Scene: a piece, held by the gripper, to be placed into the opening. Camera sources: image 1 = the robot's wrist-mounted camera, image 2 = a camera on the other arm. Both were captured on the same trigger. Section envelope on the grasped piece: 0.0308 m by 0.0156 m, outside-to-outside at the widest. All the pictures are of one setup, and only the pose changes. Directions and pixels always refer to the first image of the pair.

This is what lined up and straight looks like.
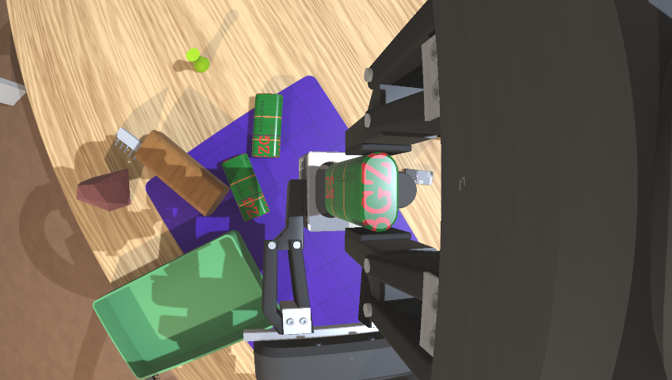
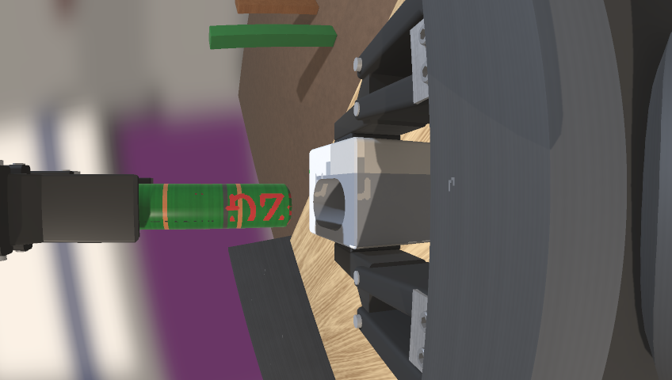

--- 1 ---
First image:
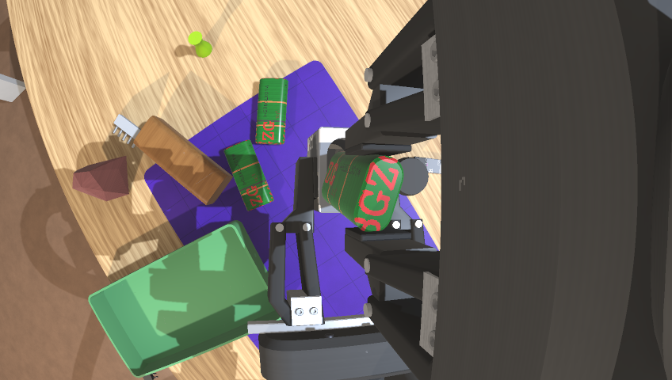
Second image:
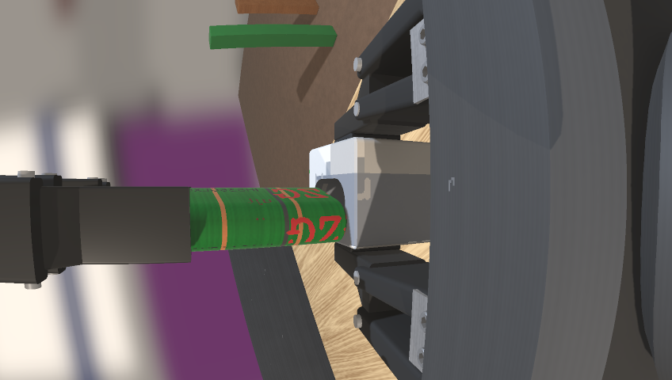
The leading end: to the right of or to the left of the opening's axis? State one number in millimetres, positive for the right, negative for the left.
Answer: -3.5
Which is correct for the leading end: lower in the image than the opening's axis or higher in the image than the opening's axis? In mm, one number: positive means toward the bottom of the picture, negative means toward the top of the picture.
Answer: 5.6
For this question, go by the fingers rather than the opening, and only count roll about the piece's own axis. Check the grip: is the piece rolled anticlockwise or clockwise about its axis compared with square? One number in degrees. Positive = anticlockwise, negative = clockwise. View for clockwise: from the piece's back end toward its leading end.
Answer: -16
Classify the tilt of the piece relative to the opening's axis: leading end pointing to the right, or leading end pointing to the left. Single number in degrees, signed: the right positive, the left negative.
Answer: 0
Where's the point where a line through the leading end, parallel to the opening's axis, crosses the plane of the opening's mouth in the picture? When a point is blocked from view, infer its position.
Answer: [338, 177]

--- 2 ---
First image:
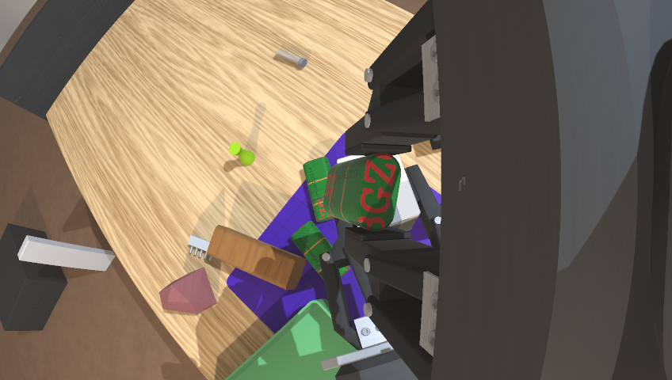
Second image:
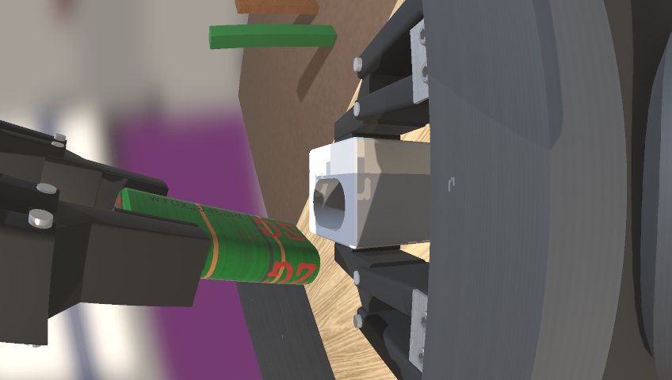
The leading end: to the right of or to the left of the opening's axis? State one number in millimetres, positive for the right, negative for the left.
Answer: -18.5
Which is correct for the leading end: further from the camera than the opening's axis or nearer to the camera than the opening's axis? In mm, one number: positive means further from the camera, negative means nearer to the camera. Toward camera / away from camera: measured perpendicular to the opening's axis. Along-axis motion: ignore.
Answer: -3.6
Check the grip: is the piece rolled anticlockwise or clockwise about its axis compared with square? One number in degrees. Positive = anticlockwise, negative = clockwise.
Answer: -10
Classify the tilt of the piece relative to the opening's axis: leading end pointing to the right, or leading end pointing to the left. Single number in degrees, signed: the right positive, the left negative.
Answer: -16
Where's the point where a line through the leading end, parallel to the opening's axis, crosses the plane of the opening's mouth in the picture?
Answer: [340, 196]
